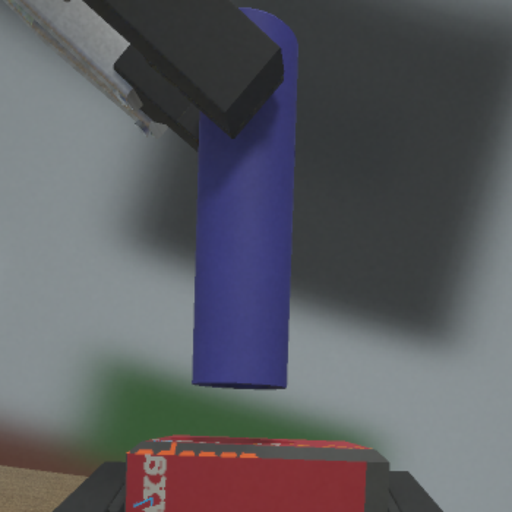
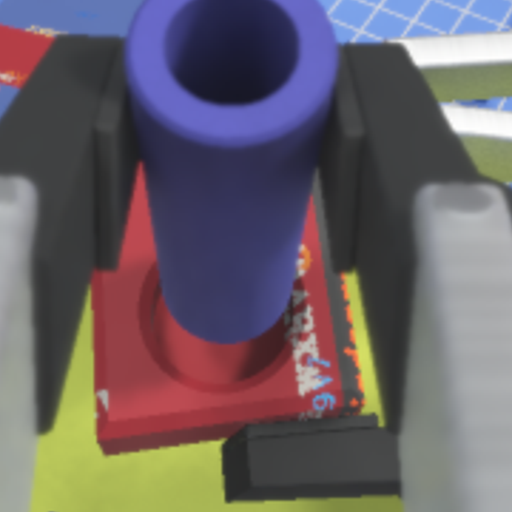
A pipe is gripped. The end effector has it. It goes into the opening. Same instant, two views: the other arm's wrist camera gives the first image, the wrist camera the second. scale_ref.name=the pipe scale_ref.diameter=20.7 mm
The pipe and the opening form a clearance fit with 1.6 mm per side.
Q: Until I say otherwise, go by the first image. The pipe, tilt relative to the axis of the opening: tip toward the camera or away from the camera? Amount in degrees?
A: 0°
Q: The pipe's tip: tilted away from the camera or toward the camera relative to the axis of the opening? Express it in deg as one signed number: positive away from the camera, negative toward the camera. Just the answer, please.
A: 0
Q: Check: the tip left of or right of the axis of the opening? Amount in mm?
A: Right, 1 mm
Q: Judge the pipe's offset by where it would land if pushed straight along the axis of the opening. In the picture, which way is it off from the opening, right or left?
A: right
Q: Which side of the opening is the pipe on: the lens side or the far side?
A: the lens side
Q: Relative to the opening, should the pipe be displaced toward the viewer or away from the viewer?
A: Away from the viewer
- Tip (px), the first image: (239, 386)
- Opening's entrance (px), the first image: (233, 440)
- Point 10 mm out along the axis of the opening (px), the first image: (234, 395)
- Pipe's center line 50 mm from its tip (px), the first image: (247, 155)
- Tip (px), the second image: (227, 276)
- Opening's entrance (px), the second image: (222, 306)
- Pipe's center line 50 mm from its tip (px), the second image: (230, 146)
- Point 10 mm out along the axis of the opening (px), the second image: (223, 288)
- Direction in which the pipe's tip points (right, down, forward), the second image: [-0.08, 0.53, 0.85]
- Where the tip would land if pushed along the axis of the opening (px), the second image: (226, 299)
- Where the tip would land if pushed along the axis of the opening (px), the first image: (238, 440)
